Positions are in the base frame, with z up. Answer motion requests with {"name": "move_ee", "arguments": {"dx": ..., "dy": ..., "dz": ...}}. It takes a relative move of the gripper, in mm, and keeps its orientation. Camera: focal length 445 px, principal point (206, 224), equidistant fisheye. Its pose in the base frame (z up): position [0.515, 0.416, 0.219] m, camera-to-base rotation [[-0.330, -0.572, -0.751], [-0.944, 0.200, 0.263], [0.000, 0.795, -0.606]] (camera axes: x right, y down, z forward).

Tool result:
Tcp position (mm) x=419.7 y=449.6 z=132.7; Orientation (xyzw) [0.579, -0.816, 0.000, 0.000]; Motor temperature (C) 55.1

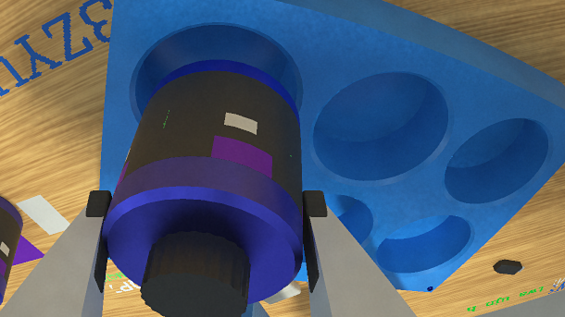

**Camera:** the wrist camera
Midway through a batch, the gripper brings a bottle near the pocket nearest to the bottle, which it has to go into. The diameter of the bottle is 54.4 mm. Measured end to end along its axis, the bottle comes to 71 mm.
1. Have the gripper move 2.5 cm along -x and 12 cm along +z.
{"name": "move_ee", "arguments": {"dx": -25.0, "dy": 0.0, "dz": 120.0}}
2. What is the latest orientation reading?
[0.579, -0.816, 0.000, 0.000]
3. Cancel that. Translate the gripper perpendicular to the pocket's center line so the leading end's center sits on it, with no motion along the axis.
{"name": "move_ee", "arguments": {"dx": 2.6, "dy": 1.3, "dz": 0.0}}
